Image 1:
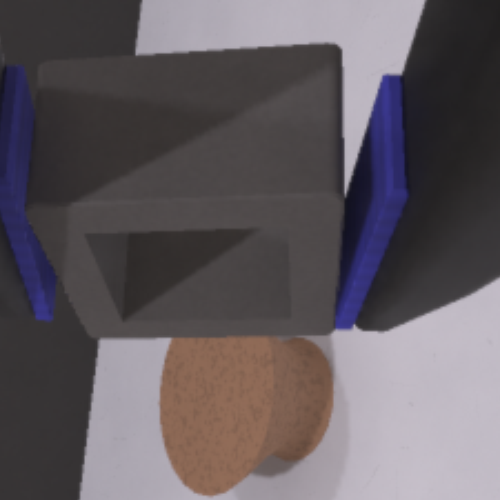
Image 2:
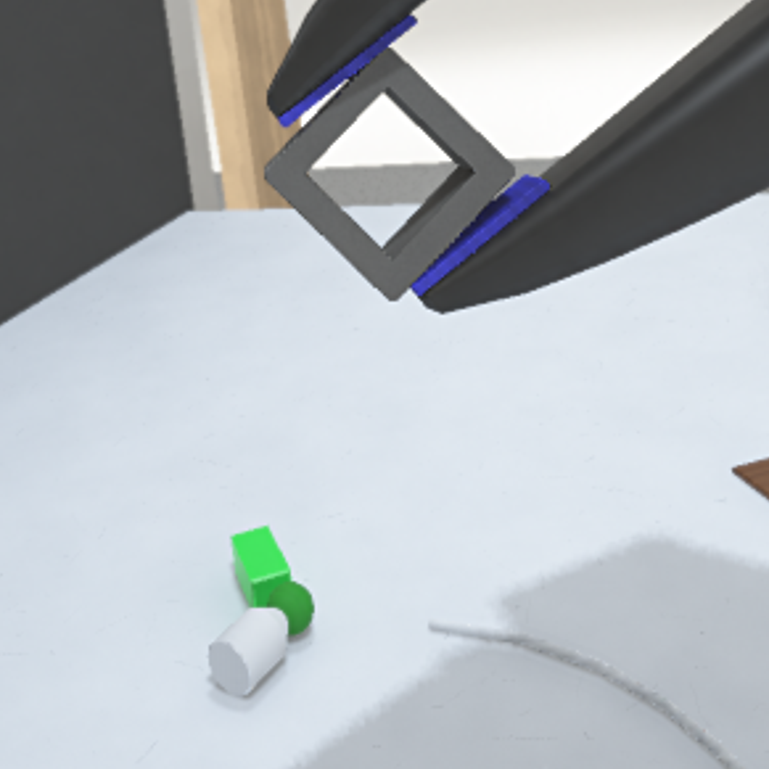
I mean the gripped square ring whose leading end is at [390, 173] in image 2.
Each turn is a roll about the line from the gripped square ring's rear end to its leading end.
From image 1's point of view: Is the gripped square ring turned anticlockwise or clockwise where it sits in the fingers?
Anticlockwise

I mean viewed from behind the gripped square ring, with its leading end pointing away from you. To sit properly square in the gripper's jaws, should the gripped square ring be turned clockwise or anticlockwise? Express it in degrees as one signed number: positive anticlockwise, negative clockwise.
7

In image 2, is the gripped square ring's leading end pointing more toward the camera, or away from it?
Toward

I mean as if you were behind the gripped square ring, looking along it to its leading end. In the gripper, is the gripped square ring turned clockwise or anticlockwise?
Clockwise

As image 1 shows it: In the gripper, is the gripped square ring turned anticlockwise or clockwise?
Anticlockwise
